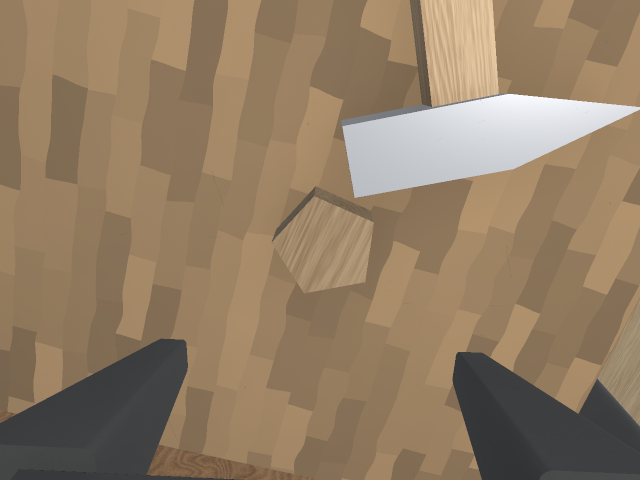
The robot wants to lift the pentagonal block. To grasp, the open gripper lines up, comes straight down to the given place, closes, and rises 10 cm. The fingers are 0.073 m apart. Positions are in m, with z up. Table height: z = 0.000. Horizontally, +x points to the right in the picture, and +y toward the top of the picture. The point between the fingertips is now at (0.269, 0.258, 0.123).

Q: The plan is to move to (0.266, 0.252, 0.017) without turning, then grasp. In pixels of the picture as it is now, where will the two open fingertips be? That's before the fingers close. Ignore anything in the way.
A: (246, 243) and (393, 249)

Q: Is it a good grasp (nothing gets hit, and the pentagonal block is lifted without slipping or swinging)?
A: Yes

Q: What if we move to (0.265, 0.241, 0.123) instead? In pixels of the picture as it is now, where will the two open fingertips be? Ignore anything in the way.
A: (180, 404) and (436, 416)

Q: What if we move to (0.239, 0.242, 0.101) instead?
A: (123, 355) and (343, 365)

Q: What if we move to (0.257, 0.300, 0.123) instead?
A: (124, 203) and (422, 215)

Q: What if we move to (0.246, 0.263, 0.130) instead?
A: (88, 351) and (371, 363)

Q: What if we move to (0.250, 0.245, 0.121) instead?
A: (127, 388) and (380, 400)

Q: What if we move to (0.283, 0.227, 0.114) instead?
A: (249, 423) and (483, 434)

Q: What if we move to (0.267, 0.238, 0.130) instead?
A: (179, 430) and (445, 442)
